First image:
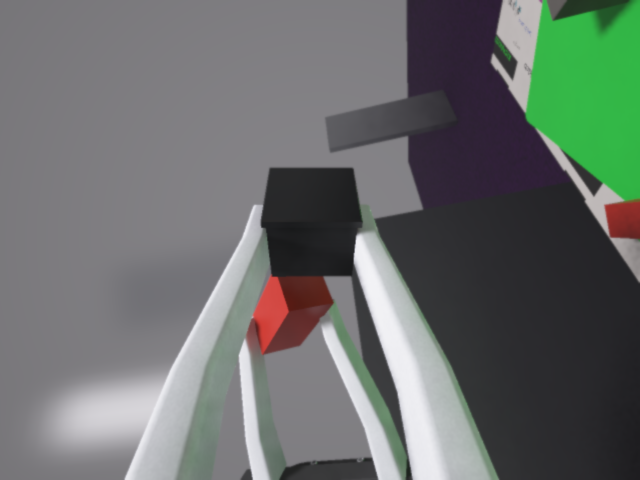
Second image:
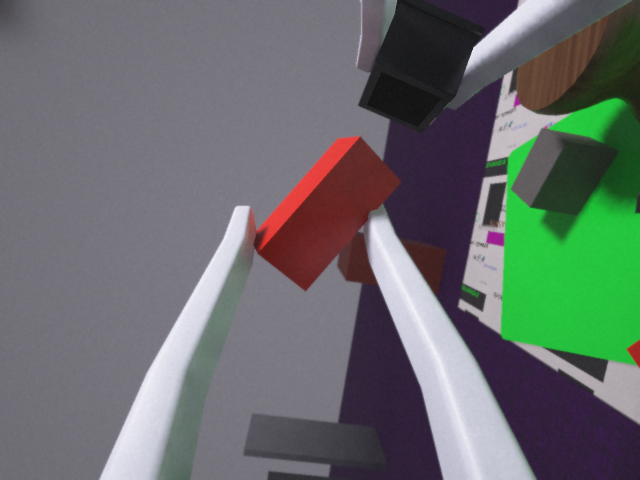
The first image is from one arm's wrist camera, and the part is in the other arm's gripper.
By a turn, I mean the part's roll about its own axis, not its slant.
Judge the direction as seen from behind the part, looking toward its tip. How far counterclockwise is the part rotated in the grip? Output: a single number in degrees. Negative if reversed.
-21
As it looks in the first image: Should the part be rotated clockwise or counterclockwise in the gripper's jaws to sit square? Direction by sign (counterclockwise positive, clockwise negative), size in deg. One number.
-21
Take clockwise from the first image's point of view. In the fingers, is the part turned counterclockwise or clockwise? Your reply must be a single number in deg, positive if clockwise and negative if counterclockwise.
-21
